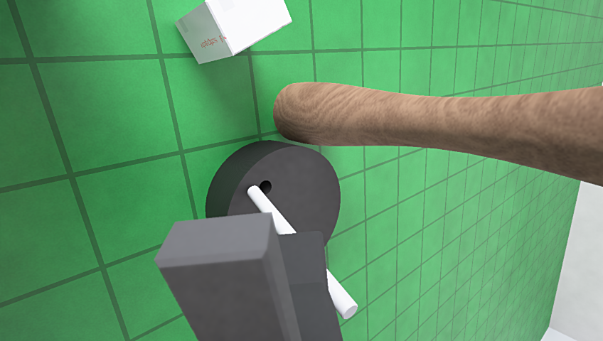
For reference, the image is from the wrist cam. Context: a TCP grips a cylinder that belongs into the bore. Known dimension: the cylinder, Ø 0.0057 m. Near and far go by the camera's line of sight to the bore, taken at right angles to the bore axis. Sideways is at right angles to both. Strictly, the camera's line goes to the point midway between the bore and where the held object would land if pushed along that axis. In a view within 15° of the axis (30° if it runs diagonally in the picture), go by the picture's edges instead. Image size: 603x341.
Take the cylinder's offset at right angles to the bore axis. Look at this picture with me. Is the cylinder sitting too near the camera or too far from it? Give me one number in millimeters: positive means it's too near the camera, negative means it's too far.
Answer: +5.8 mm

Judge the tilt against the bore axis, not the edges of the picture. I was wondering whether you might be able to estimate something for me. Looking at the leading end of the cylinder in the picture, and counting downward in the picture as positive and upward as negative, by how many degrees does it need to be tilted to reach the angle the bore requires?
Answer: +14.8°

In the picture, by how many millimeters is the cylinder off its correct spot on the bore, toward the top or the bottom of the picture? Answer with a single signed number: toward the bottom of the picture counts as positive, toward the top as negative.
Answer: +4.0 mm

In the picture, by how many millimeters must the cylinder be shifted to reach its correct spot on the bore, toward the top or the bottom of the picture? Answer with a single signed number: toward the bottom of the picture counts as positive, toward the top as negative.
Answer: -4.0 mm

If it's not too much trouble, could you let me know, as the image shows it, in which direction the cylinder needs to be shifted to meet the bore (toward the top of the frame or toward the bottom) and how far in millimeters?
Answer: Toward the top of the frame, 4.0 mm
